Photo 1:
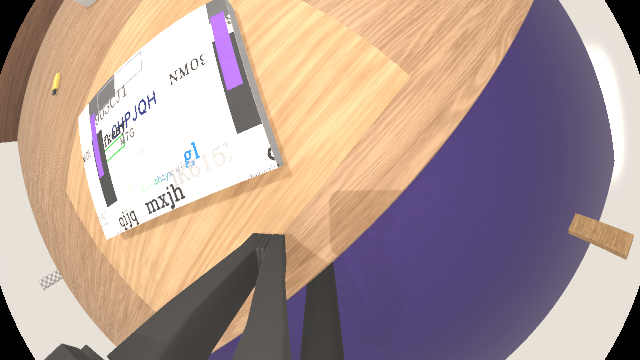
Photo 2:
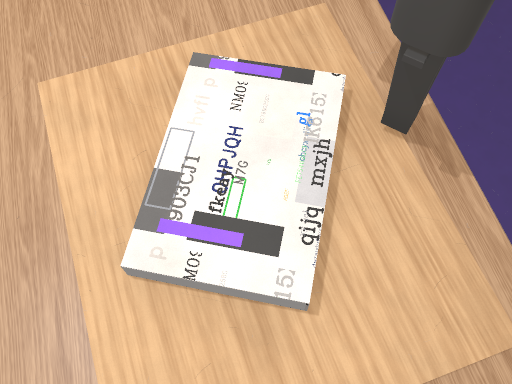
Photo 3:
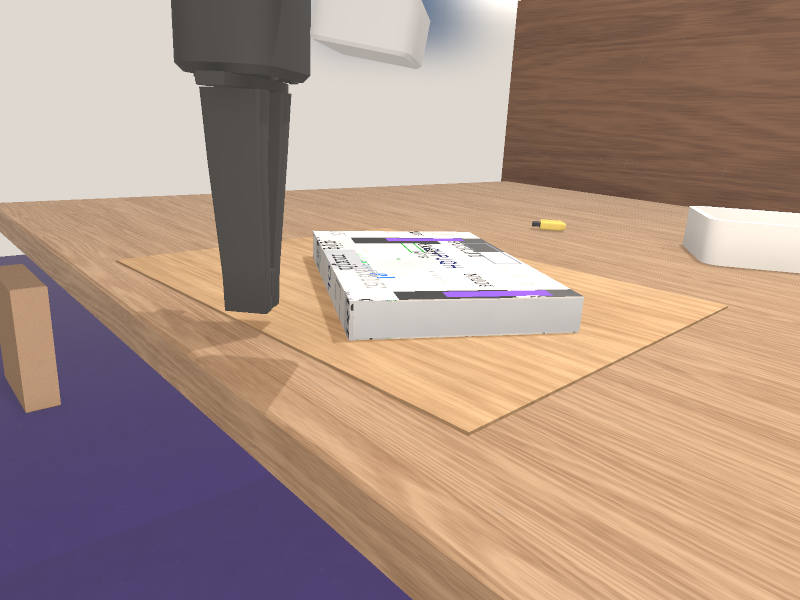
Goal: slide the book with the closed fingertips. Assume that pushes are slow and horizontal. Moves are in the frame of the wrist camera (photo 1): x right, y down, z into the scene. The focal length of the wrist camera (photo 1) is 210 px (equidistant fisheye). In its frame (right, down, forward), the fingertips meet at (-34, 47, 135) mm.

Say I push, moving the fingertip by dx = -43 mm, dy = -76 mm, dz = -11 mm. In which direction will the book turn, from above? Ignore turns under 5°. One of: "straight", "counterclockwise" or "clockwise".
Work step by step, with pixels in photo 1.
The push goes from (269, 249) to (204, 138).
In photo 1, it goes mostly up.
The center of mass is at (143, 131).
The push's line passes right of the center of mass.
Pushing up, right of the center of mass, turns it counterclockwise.
Answer: counterclockwise

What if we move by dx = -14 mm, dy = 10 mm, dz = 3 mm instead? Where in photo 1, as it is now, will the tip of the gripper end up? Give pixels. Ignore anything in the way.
(252, 259)
